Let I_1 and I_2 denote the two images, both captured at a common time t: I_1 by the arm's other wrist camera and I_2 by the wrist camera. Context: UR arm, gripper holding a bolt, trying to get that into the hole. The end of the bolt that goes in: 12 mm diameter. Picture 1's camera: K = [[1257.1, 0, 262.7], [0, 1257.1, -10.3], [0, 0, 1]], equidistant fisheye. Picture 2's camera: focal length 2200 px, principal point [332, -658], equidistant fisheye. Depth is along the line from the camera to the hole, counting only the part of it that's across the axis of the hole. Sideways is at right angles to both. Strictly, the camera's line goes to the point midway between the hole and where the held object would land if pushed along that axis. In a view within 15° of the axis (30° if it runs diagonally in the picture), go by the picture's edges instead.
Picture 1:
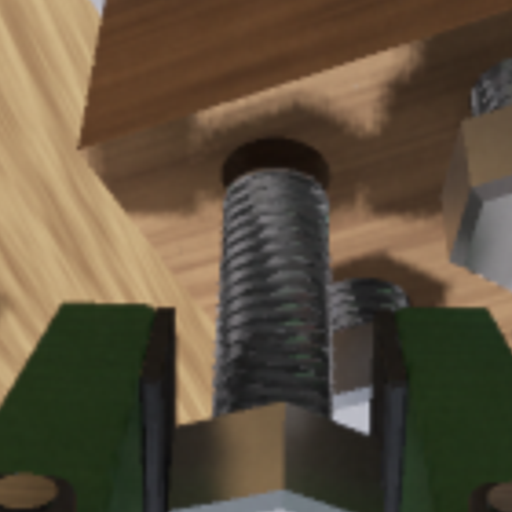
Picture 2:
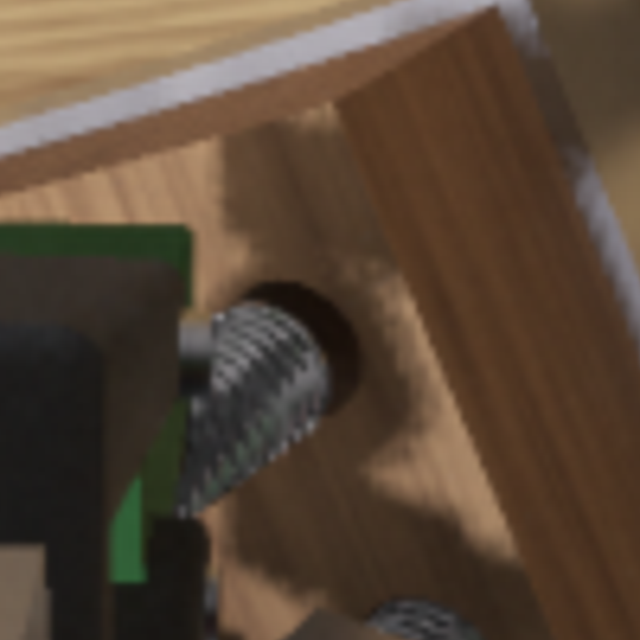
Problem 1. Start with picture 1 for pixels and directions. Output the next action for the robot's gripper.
It's lined up and straight, so slide it straight in.
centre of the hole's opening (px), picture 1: [275, 176]
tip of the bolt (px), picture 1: [276, 201]
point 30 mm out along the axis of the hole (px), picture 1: [272, 398]
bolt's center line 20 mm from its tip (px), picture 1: [273, 348]
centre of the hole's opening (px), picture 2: [294, 349]
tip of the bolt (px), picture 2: [268, 368]
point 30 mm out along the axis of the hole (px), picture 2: [76, 505]
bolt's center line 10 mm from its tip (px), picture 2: [200, 417]
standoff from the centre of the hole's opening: 3.8 mm
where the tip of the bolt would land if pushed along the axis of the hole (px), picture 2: [293, 350]
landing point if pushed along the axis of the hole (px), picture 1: [276, 176]
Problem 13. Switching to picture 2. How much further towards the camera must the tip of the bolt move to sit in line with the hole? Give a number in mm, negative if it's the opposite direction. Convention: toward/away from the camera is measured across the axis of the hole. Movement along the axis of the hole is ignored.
0.1
